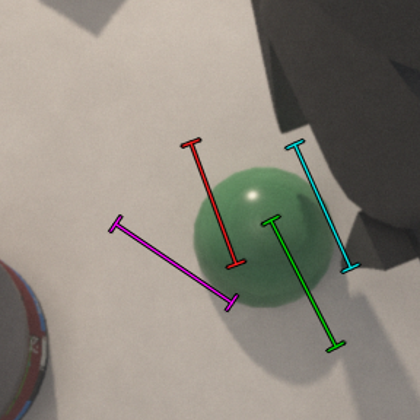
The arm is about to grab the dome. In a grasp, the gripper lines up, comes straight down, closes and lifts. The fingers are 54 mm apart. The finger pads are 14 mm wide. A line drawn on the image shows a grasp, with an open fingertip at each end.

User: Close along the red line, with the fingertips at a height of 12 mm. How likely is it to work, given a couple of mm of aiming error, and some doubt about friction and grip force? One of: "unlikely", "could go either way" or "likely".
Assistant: unlikely
